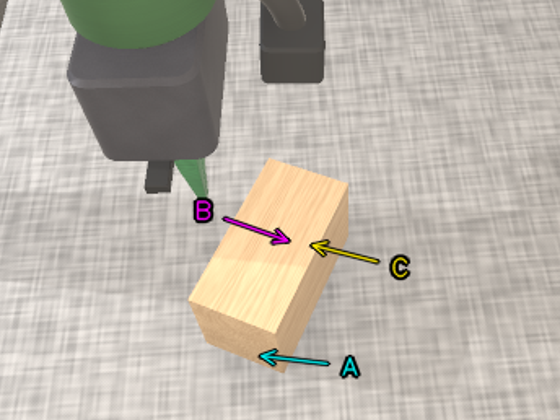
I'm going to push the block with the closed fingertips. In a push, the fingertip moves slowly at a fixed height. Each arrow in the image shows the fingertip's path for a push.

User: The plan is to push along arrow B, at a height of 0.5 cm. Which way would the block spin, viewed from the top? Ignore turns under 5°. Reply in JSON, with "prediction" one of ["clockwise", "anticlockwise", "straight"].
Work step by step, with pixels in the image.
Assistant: The push goes from [224, 218] to [287, 240].
In the image, it goes mostly right.
The center of mass is at [276, 264]. Projected to the push's height, it's at [279, 284].
The push's line passes above the center of mass.
Pushing right, above the center of mass, turns it clockwise.
Answer: {"prediction": "clockwise"}
